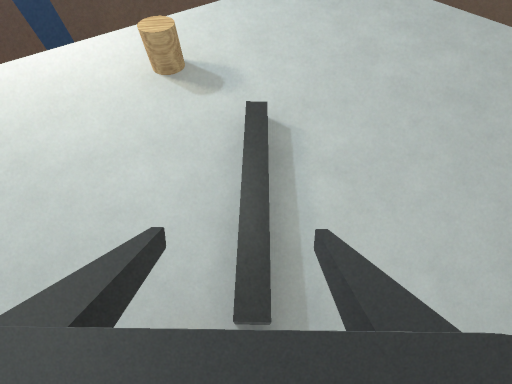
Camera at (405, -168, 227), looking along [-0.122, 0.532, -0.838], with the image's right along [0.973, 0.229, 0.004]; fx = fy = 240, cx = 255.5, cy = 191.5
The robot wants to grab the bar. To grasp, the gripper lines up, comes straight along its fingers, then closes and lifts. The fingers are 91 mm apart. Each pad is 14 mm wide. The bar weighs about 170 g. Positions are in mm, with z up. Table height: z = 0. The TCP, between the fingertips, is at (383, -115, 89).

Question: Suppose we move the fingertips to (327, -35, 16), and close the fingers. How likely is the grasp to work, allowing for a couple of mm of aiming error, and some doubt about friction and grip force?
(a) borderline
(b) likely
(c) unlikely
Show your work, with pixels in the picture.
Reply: Open fingertips: (169, 184) and (254, 184)
Their height above the table: 16 mm
Way in: a finger hits the bar at (261, 197).
Answer: c
